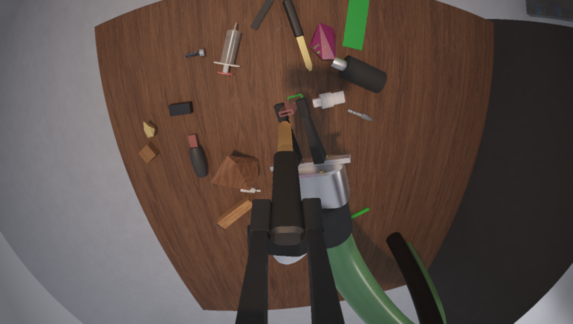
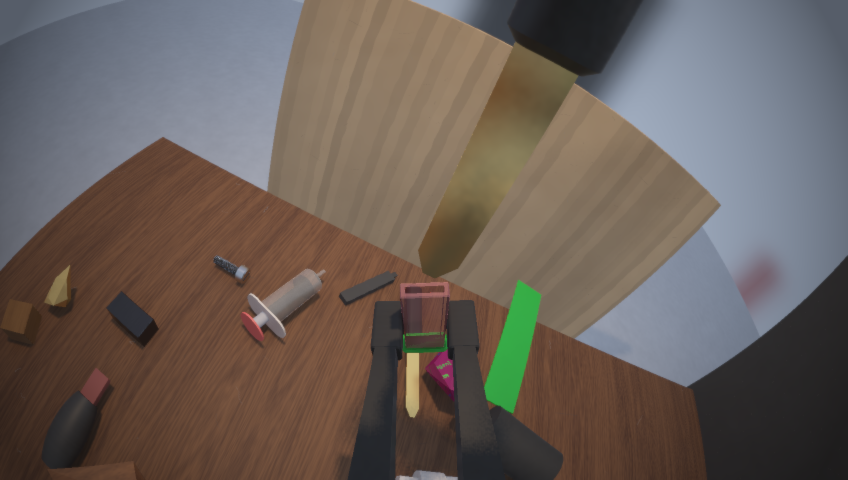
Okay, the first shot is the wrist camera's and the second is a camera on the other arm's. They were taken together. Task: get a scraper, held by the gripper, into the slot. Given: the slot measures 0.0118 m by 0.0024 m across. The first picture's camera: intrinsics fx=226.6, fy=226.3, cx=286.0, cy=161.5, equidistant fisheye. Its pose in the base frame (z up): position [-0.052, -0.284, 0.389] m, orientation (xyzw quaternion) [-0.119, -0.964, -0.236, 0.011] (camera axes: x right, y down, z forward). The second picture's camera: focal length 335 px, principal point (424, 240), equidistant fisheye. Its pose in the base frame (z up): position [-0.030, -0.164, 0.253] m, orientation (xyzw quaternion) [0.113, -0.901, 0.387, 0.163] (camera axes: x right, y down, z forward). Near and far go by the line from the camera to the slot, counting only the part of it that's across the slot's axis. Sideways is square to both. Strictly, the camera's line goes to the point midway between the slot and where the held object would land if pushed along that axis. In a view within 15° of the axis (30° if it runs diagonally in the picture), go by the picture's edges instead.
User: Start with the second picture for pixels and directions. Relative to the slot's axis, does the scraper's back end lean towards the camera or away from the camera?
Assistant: Towards
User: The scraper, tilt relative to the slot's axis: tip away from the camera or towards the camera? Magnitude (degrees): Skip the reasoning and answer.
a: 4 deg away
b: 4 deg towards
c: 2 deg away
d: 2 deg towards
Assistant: c
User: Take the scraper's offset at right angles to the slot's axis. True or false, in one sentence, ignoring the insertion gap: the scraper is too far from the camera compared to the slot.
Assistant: False, it is not too far from the camera.
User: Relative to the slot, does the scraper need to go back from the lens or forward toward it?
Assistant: Back from the lens, 3.1 mm.
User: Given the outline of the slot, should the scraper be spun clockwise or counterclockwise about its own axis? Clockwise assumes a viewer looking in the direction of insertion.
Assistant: Counterclockwise
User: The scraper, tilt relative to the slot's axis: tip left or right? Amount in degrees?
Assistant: Left, 17 deg
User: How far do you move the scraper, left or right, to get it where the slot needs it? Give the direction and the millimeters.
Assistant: 1.2 mm left
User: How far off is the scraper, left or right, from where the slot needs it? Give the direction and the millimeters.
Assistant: 1.2 mm right
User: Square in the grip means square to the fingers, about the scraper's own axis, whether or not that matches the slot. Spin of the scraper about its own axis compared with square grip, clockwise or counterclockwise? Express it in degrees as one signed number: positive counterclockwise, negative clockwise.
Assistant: 0
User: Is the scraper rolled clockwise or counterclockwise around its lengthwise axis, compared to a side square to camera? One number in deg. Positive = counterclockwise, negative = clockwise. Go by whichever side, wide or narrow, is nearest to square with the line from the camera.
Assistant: 6
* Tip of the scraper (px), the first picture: (284, 121)
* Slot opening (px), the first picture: (285, 113)
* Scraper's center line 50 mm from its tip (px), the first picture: (285, 149)
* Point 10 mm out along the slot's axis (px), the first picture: (282, 117)
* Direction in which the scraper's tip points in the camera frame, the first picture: [-0.02, -0.56, 0.83]
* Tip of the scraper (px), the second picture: (429, 274)
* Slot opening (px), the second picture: (424, 289)
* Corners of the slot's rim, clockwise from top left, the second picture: (404, 286), (444, 285), (444, 292), (404, 293)
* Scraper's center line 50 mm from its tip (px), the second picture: (519, 110)
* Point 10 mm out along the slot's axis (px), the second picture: (424, 269)
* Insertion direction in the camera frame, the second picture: [0.00, 0.66, 0.75]
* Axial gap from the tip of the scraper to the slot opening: 11.9 mm
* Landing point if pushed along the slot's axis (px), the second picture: (428, 298)
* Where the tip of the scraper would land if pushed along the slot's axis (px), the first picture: (288, 116)
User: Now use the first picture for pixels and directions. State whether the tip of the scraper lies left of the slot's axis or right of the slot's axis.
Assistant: Right
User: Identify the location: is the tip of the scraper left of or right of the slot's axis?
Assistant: Right
